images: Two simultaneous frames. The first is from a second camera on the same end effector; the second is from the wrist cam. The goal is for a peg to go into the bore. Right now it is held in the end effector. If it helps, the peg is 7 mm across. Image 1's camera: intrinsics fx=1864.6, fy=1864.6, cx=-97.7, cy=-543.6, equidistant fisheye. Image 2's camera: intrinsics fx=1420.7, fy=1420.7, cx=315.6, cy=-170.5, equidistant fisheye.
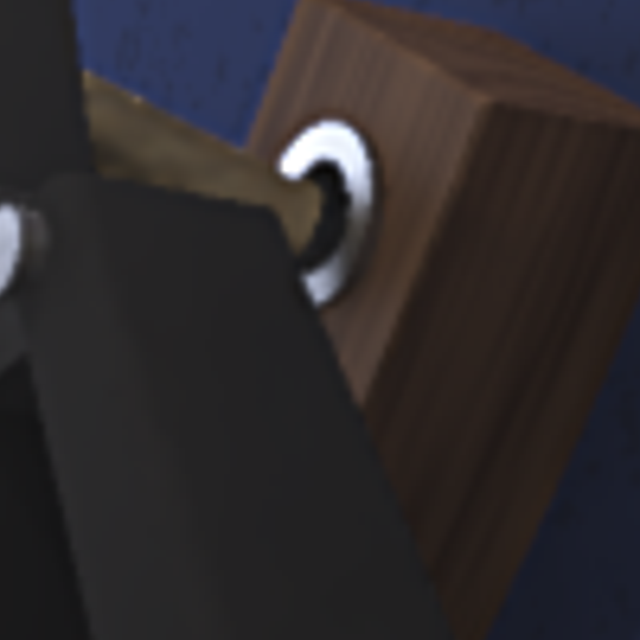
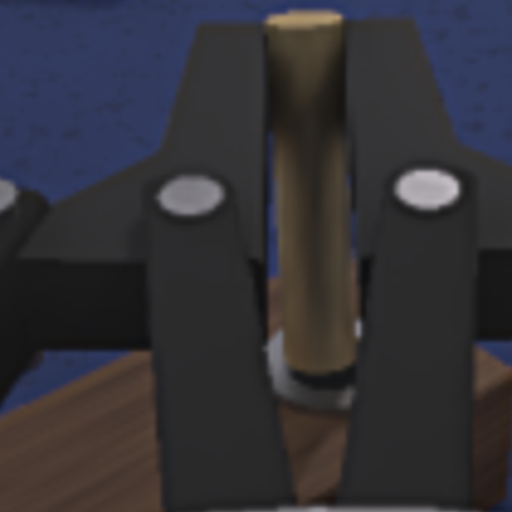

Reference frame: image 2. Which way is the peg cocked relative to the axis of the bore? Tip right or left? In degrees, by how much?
right, 1.0°
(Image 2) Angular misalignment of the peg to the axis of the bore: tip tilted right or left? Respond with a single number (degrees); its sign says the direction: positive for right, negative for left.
1.0
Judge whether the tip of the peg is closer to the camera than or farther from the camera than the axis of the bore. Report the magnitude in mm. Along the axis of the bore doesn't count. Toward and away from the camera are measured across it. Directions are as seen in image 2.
closer, 0.9 mm
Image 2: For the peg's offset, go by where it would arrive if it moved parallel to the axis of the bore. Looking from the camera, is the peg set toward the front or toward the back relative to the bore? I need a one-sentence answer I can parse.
It is set toward the front.
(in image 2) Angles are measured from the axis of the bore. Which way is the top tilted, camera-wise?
Away from the camera.
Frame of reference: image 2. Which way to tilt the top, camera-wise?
Toward the camera.
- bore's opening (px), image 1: (315, 215)
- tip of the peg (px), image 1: (294, 230)
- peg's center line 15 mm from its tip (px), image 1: (110, 139)
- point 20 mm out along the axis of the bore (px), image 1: (62, 167)
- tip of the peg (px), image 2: (320, 357)
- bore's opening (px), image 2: (330, 360)
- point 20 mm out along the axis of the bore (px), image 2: (326, 198)
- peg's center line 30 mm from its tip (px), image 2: (306, 57)
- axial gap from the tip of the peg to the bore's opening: 1.3 mm
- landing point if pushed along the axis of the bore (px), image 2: (320, 367)
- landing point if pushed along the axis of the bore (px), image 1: (309, 232)
